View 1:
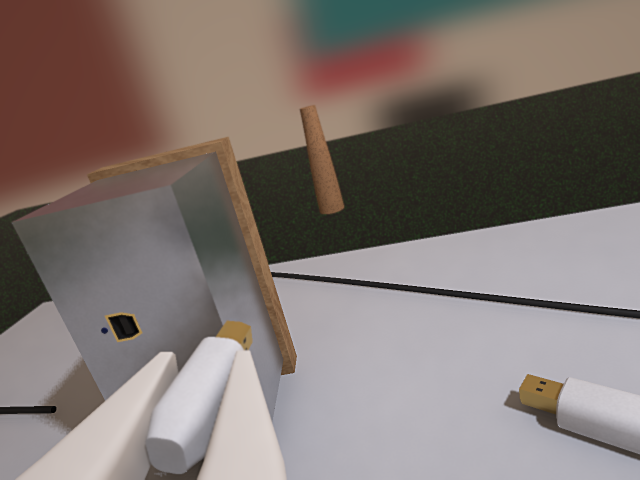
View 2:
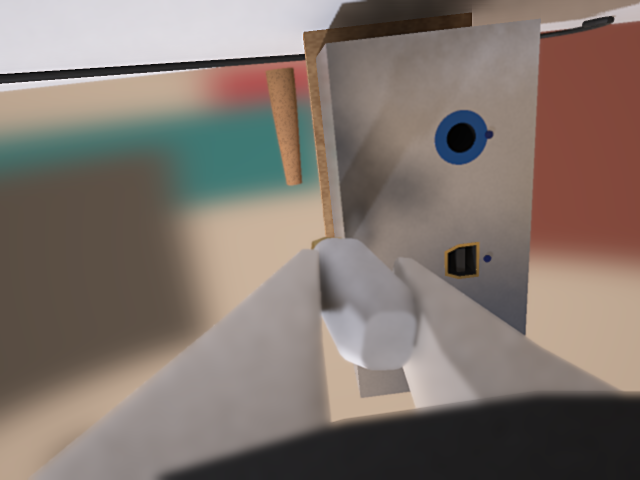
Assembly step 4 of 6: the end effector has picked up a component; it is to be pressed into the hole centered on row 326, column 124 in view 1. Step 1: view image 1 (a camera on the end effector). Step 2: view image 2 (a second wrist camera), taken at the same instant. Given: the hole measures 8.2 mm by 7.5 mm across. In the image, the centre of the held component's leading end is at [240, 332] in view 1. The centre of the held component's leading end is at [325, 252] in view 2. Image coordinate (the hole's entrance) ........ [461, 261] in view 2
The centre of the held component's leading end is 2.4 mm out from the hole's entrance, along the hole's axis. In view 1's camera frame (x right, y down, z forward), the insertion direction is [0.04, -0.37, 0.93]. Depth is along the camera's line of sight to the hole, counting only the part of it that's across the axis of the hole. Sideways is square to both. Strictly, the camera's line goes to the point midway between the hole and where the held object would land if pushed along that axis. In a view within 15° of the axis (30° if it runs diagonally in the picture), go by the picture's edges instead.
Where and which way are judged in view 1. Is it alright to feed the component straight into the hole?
Not yet. Swing the component's rear end 6° right and 7° closer to the camera, pivoting on its leading end. Roll it 12° counterclockwise, as seen from its rear end. Shift the component 30.3 mm left and 18.9 mm farther from the camera. Then push it straight in.
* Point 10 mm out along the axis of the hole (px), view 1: [108, 346]
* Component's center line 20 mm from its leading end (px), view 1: [212, 379]
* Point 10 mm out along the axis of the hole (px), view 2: [477, 277]
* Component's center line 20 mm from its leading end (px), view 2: [347, 283]
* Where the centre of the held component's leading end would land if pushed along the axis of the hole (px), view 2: [324, 249]
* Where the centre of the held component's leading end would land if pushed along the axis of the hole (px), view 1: [241, 327]
